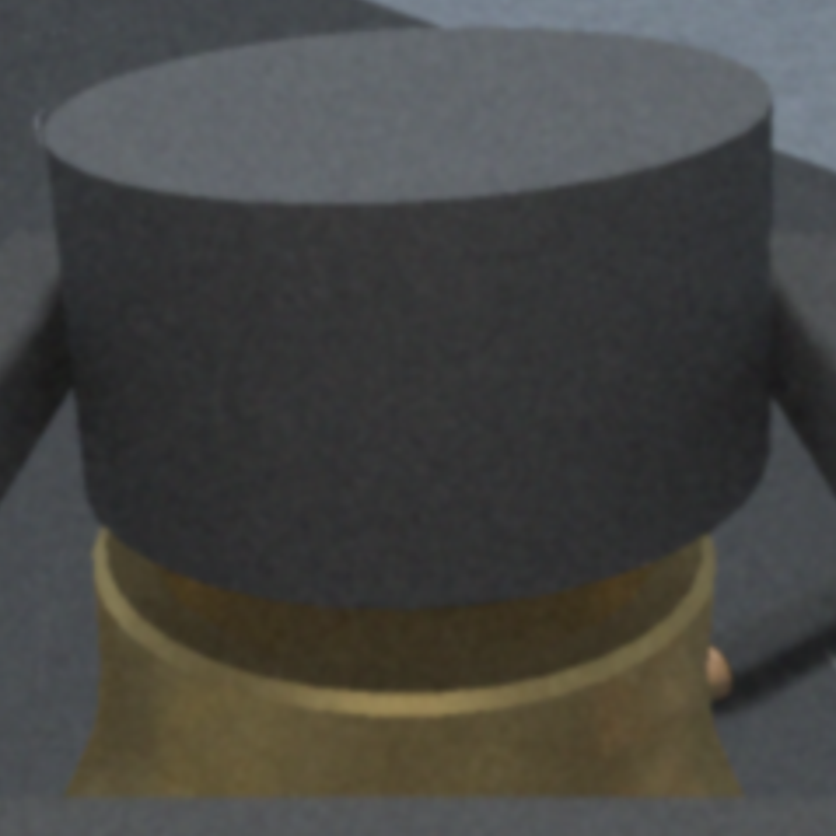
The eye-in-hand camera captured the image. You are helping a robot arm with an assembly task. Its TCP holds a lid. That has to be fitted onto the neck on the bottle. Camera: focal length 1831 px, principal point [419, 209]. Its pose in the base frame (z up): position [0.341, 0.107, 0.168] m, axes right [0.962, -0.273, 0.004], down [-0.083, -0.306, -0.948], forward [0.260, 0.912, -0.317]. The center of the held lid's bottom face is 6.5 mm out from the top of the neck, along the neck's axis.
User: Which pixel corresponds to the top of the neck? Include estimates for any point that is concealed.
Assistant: [404, 526]
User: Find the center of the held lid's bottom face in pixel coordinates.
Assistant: [425, 441]
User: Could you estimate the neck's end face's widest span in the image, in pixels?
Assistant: 597 px
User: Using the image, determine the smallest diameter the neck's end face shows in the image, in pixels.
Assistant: 289 px
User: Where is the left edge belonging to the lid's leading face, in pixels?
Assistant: [89, 457]
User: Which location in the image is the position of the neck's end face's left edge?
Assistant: [109, 525]
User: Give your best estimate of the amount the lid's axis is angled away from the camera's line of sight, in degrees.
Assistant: 66 deg
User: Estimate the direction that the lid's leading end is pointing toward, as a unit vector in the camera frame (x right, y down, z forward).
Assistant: [0.05, 0.96, 0.29]
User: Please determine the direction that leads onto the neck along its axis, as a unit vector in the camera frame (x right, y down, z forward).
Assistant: [0.00, 0.95, 0.32]
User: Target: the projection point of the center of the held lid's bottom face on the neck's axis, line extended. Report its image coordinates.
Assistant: [404, 453]
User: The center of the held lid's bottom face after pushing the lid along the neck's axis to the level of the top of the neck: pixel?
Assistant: [425, 514]
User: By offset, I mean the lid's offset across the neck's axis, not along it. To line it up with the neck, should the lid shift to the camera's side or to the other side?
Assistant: the camera's side
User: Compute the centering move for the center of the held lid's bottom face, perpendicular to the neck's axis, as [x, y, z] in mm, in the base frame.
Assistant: [-2.2, -1.6, 0.0]
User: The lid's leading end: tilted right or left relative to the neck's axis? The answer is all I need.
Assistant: Right
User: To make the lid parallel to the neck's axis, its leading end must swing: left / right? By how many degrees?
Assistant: Left, 3 deg
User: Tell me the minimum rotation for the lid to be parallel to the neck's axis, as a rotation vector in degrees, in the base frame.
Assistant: [2, 3, 0]
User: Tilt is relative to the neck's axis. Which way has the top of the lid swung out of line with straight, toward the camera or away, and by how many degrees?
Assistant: Away from the camera, 2°
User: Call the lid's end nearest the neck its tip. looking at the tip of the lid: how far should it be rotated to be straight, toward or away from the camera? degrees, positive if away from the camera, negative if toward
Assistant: +2°
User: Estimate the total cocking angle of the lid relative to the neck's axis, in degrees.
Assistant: 3 deg
